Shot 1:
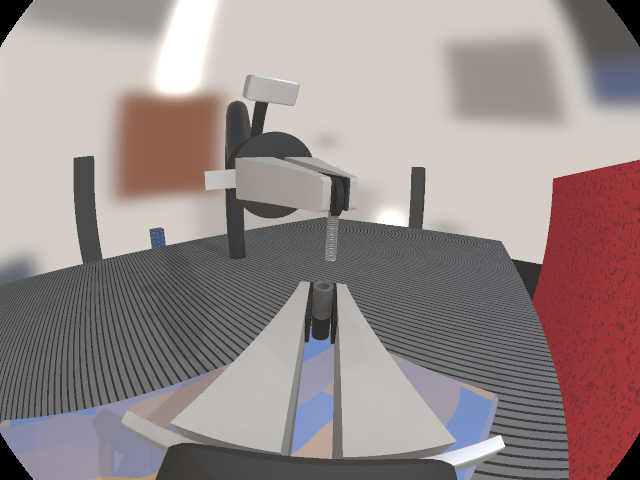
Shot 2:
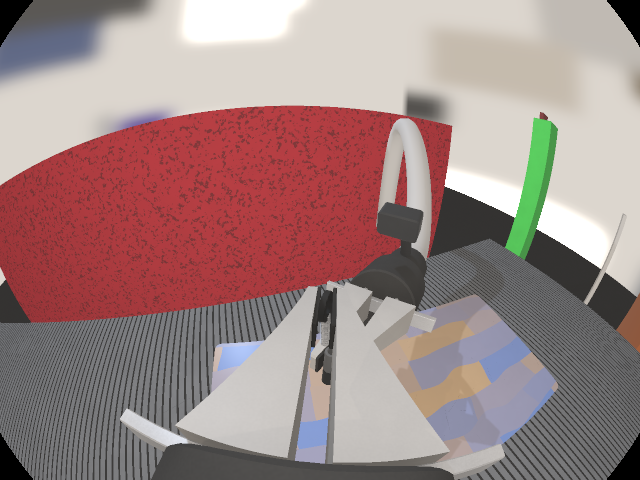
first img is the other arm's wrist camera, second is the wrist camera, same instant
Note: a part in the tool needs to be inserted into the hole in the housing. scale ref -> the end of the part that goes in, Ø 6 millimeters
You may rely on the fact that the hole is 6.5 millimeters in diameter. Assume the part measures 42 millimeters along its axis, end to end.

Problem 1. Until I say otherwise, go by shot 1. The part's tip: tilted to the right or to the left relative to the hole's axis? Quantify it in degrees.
0 degrees
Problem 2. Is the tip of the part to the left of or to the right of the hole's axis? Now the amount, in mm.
Right, 2.9 mm
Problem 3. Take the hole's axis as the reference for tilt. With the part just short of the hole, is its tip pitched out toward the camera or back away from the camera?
Out toward the camera
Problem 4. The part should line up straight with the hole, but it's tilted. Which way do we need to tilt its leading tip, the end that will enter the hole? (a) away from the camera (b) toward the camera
a
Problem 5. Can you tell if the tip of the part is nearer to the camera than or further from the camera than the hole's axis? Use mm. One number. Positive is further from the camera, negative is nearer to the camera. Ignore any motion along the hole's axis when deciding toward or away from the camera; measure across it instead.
6.8
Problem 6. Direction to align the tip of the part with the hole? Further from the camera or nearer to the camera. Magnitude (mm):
Nearer, 6.8 mm
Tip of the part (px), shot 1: (330, 259)
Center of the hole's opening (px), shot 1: (323, 285)
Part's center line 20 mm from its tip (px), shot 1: (332, 222)
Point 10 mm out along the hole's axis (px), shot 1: (324, 268)
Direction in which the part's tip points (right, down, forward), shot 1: [-0.05, 0.96, 0.28]
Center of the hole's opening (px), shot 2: (332, 351)
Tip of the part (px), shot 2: (324, 343)
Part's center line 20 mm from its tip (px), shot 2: (325, 322)
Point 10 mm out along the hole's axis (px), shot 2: (333, 341)
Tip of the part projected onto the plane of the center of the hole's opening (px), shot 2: (323, 355)
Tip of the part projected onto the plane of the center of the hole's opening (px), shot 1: (329, 279)
